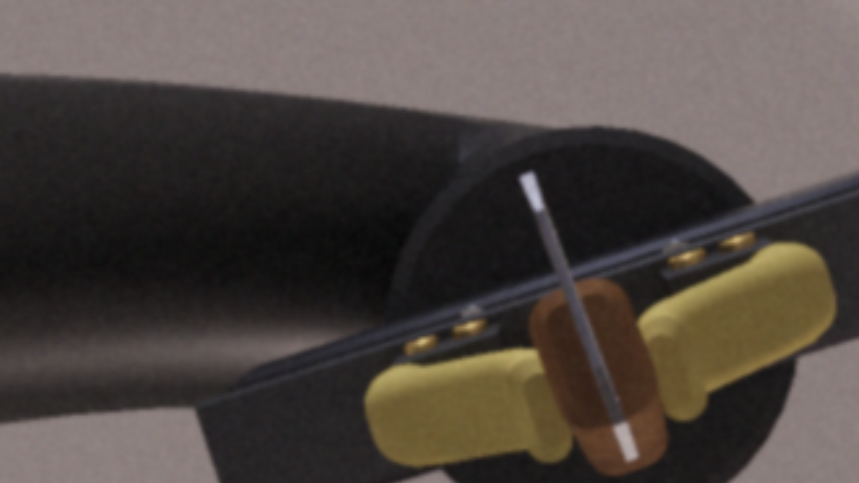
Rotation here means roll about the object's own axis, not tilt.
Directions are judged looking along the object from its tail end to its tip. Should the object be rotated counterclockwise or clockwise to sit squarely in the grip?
counterclockwise
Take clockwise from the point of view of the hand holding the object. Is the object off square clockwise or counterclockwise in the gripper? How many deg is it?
2.6° clockwise
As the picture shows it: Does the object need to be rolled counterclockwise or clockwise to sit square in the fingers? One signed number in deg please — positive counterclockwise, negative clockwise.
-2.6
